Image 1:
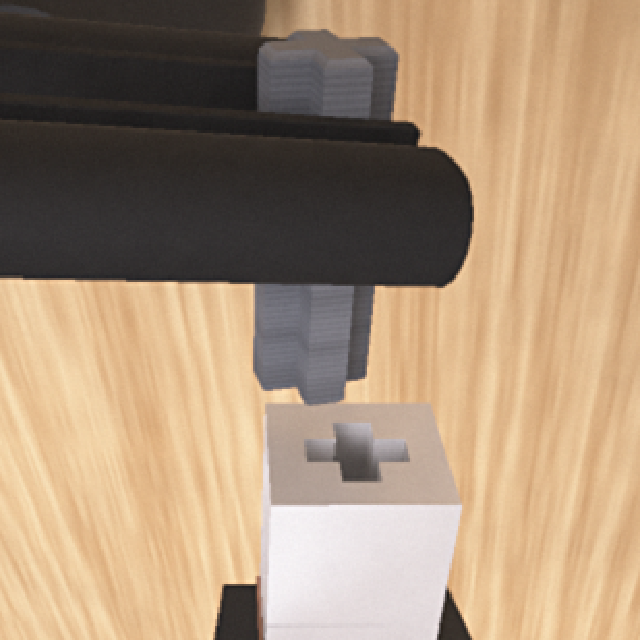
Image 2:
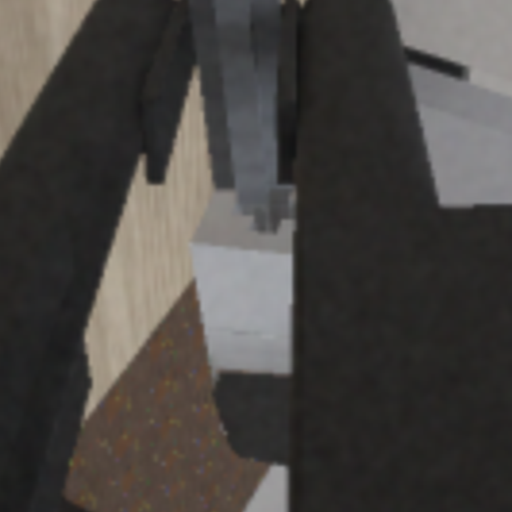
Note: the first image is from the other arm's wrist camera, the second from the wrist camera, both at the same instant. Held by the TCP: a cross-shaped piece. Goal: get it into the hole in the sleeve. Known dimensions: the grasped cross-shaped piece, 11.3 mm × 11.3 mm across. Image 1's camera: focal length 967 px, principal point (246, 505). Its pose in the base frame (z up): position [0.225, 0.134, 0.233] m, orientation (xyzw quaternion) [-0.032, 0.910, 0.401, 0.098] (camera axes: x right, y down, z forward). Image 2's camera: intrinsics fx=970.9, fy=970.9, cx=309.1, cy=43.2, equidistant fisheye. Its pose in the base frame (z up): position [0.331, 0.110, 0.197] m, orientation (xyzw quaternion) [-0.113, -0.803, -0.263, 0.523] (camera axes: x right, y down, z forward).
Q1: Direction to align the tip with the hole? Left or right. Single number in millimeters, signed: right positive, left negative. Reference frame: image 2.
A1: +2.1
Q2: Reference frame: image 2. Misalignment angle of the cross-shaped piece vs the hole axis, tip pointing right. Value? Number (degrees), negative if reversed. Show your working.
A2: Tip at (254, 183)
20 mm back along its center line: (242, 61)
If it were straight, that would be at (242, 61)
The difference has a component of 0.0 px left
At about 7.62 px/mm, that's 0.0 / 7.62 = 0.0 mm
Its back end leans asin(0.0 / 20) = 0° that way
So: 0
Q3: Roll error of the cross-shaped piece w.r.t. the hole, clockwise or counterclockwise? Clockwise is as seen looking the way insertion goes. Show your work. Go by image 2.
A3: Across its tip, its midline runs from (219, 184) to (290, 182)
Matched to the hole, that would run from (221, 180) to (289, 186)
So it's rolled about 13° counterclockwise
So: Counterclockwise
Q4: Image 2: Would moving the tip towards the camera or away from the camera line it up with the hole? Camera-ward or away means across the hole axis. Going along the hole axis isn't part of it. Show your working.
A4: Image 2: tip at (254, 183), hole at (271, 208)
Image 1: tip at (308, 379), hole at (356, 450)
Let g be the gap along the axis, d the offset away from image 2's camera, and s the offset to the right in image 2
s ≈ -2.1 mm
In image 2 it looks 3.7 mm out along the axis: 0.78 g + 0.62 d + 0.01 s = 3.7
In image 1 it looks -5.8 mm across the axis (right is positive): 0.89 d + 0.47 s = -5.8
Solving: g = 9.1 mm, d = -5.4 mm
So: Away
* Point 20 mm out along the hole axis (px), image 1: (373, 286)
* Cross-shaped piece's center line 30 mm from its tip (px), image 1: (326, 83)
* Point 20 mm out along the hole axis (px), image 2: (261, 97)
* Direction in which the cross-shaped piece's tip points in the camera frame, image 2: [0.05, 0.87, 0.48]
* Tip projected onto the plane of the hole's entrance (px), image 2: (260, 232)
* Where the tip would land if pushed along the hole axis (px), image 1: (304, 449)
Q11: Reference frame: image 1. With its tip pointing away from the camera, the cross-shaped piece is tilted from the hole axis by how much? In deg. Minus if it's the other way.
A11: 0
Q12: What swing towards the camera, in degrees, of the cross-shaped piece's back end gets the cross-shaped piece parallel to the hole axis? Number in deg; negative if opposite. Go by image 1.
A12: 0
